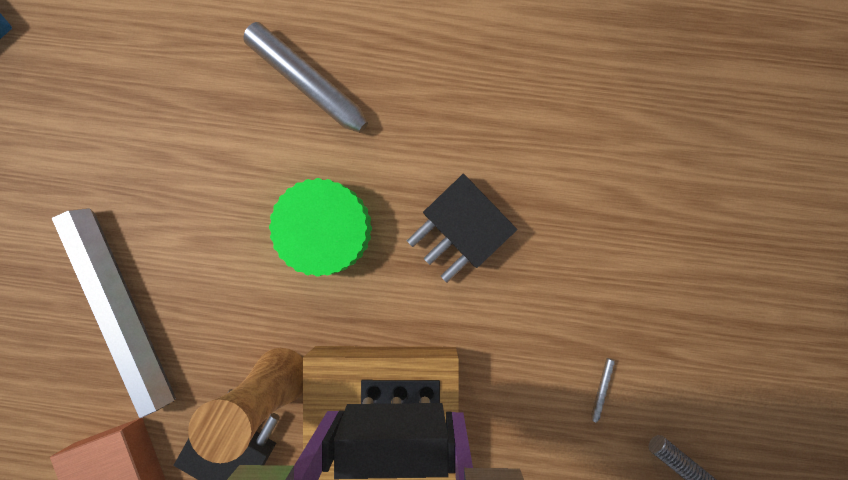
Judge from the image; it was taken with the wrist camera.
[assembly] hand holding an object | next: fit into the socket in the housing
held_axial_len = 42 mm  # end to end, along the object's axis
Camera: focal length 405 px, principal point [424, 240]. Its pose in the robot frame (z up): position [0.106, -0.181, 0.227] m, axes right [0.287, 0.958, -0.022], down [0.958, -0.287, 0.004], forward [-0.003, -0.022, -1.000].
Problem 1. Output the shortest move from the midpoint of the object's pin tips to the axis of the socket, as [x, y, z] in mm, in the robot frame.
[1.0, 0.5, 0.0]
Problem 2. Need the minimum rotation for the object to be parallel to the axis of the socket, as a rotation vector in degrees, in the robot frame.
[2, -3, 0]
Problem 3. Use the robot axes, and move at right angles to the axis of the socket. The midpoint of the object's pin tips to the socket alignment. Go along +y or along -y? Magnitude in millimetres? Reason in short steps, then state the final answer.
Move right ≈ 0.9 mm, along [0.48, 0.88, 0.00]
Move farther from the camera ≈ 0.6 mm, along [0.88, -0.48, 0.00]
y: 0.9 × 0.88 + 0.6 × -0.48 = 0.5 mm
Answer: 0.5 mm +y
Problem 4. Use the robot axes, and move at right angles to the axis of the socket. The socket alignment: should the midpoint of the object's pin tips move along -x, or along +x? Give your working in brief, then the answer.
Move right ≈ 0.9 mm, along [0.48, 0.88, 0.00]
Move farther from the camera ≈ 0.6 mm, along [0.88, -0.48, 0.00]
x: 0.9 × 0.48 + 0.6 × 0.88 = 1.0 mm
Answer: +x
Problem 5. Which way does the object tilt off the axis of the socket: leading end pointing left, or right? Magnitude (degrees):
3 degrees left
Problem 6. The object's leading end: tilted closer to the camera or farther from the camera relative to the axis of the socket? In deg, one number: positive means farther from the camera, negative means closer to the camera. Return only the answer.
-1
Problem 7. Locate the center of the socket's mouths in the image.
[400, 394]
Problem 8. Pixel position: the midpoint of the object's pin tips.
[396, 402]
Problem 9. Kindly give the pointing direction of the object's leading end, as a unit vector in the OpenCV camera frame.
[-0.03, -0.04, 1.00]
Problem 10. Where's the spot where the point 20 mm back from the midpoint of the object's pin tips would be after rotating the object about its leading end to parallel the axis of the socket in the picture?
[391, 423]
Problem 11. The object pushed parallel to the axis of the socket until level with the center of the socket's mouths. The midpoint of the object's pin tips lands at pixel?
[398, 392]
